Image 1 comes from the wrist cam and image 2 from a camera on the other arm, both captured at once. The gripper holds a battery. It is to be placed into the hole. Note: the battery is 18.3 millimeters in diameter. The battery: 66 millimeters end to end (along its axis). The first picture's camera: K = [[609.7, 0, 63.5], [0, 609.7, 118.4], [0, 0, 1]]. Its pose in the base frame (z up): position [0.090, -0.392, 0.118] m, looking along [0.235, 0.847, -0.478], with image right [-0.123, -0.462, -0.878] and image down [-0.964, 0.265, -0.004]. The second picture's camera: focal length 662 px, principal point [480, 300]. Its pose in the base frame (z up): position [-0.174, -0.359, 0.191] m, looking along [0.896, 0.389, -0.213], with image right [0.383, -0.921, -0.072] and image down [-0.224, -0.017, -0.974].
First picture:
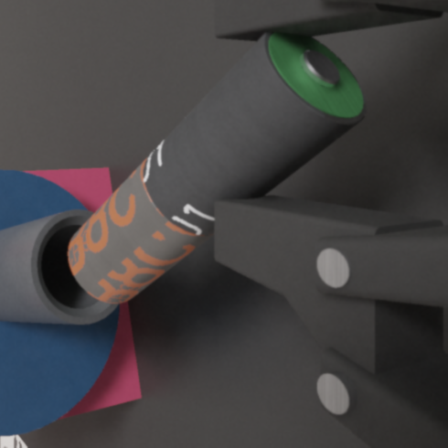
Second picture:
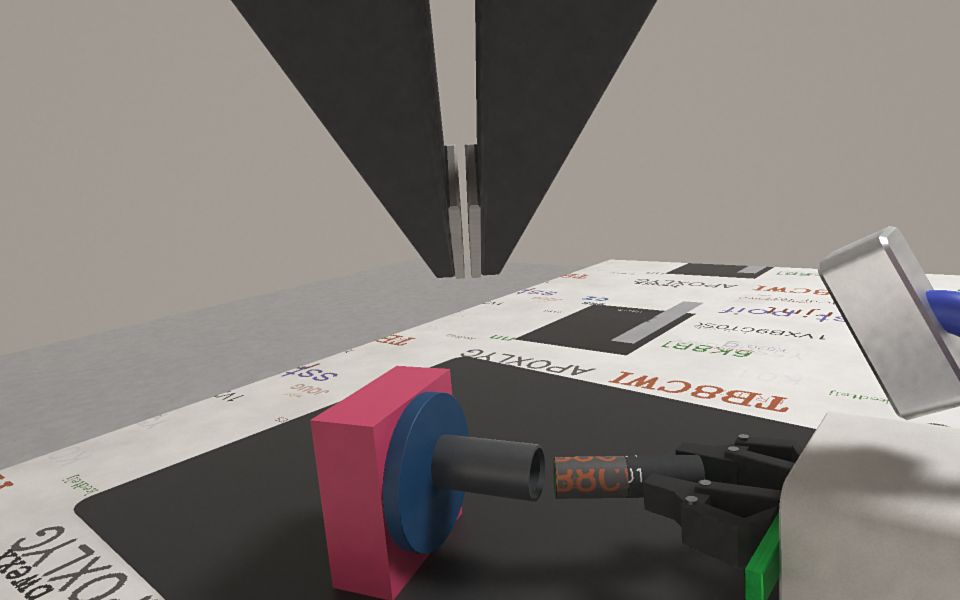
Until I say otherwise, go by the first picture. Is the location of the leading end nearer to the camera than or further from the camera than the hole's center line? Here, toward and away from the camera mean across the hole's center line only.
further
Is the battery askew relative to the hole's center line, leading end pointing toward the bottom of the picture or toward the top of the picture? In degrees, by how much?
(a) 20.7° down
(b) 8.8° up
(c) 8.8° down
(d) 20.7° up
a
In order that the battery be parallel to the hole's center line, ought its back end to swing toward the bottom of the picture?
yes
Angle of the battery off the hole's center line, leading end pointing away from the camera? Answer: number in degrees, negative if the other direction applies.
-2.3
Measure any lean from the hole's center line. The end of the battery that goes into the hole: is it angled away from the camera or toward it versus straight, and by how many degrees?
Toward the camera, 2.3°
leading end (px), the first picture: [105, 263]
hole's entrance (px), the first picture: [81, 265]
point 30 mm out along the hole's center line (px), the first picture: [160, 255]
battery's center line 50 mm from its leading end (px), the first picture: [250, 131]
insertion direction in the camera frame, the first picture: [-0.46, 0.26, 0.85]
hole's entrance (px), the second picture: [537, 472]
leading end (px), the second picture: [554, 477]
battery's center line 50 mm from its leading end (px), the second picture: [666, 476]
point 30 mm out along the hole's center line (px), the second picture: [602, 480]
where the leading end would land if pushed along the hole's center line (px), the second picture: [537, 475]
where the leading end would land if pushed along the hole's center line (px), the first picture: [87, 265]
